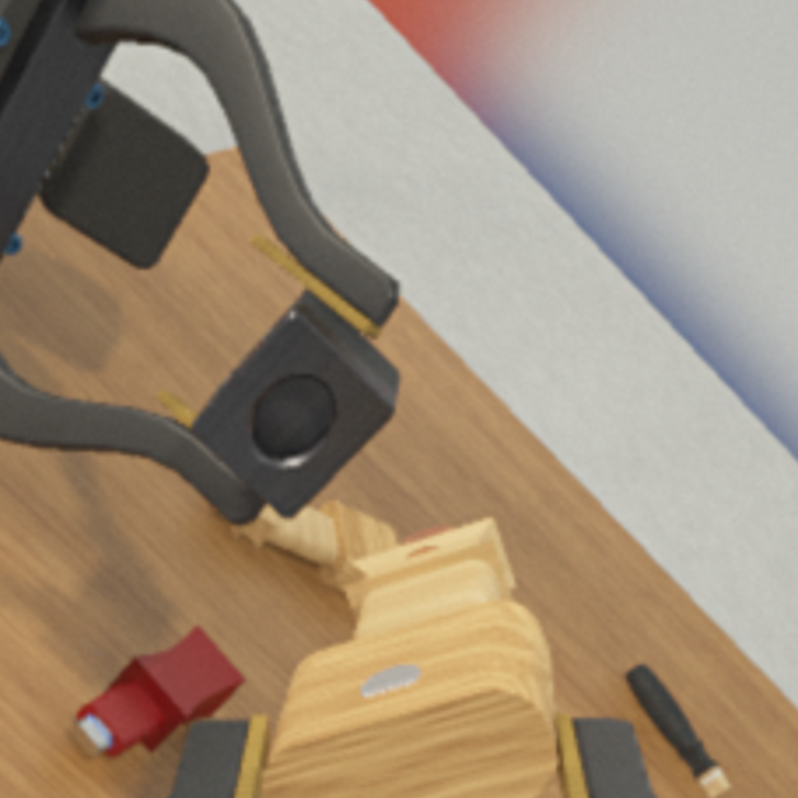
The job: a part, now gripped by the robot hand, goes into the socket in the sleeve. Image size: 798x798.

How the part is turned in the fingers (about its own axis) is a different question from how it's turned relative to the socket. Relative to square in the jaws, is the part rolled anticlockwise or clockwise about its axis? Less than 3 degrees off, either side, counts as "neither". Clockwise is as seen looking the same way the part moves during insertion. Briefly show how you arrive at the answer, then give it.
Across its tip, its midline runs from (395, 570) to (475, 545)
Square in the fingers, that would run from (393, 557) to (477, 558)
So it's rolled about 19° anticlockwise
Answer: anticlockwise
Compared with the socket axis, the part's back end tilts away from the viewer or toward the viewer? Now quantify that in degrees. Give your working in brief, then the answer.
Tip at (435, 558)
50 mm back along its center line: (418, 689)
If it were straight, that would be at (428, 683)
The difference has a component of 7.8 px away from the viewer
At about 6.62 px/mm, that's 7.8 / 6.62 = 1.2 mm
Its back end leans asin(1.2 / 50) = 1° that way, so its tip points toward the viewer
Answer: 1 degree away
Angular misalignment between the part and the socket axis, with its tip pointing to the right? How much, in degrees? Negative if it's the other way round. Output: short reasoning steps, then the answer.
Tip at (435, 558)
50 mm back along its center line: (418, 689)
If it were straight, that would be at (428, 683)
The difference has a component of 8.3 px to the left
At about 7.27 px/mm, that's 8.3 / 7.27 = 1.1 mm
Its back end leans asin(1.1 / 50) = 1° that way, so its tip points to the right
Answer: 1
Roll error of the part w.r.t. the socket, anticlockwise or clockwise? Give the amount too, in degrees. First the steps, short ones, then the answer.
Across its tip, its midline runs from (395, 570) to (475, 545)
Matched to the socket, that would run from (406, 585) to (465, 529)
So it's rolled about 26° clockwise
Answer: 26 degrees clockwise
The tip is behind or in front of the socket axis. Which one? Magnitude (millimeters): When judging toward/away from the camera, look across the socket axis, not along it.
17.0 mm behind
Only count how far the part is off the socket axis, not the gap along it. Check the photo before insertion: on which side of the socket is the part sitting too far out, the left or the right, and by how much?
The right, 28.4 mm
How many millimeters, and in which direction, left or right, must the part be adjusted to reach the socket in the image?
28.4 mm, left
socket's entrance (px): (291, 421)
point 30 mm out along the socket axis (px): (266, 474)
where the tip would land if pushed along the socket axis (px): (435, 557)
